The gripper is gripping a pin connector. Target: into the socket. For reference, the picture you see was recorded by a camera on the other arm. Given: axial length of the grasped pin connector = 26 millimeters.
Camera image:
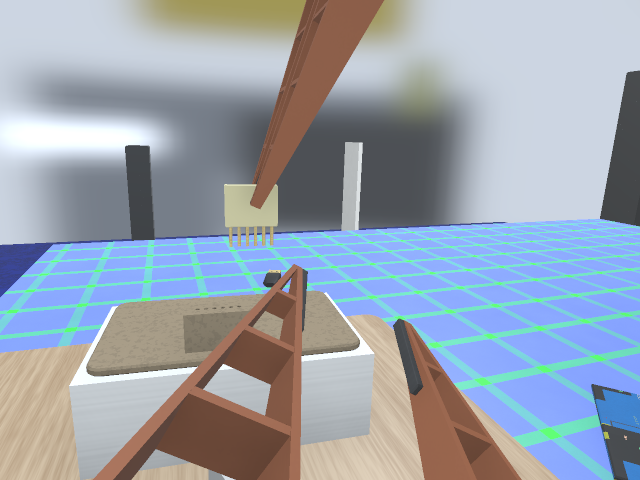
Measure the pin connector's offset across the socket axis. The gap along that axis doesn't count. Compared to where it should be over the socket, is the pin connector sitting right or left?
right

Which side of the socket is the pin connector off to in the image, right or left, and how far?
Right, 14 mm

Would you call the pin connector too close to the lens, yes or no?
No
